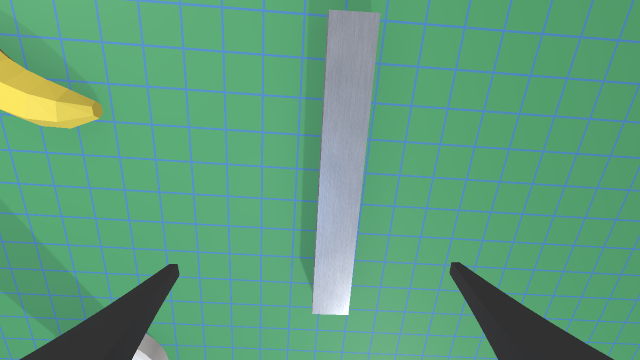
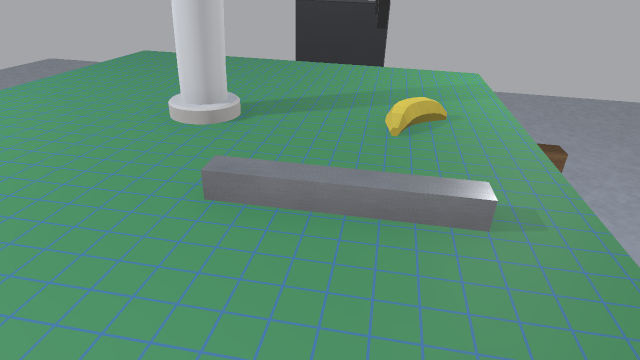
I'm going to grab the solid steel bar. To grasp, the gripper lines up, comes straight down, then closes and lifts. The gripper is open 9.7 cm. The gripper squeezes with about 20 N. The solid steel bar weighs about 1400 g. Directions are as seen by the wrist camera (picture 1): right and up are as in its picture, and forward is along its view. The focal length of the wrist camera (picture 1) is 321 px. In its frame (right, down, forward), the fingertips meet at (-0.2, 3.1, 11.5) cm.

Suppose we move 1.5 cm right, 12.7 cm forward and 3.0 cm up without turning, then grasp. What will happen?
It's held firmly, and lifts cleanly.

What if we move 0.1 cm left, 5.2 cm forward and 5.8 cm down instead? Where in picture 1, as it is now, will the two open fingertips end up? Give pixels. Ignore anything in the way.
(221, 352) and (408, 351)

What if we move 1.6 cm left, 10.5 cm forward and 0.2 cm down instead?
(223, 229) and (365, 229)

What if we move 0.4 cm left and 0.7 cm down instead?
(167, 288) and (439, 286)

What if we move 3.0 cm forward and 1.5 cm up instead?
(207, 218) and (423, 217)

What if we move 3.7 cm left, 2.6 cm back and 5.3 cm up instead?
(1, 100) and (357, 101)

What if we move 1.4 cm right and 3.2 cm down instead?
(217, 359) and (489, 356)

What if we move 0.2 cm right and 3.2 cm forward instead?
(213, 249) and (426, 248)

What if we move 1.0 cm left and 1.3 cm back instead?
(128, 280) and (435, 278)
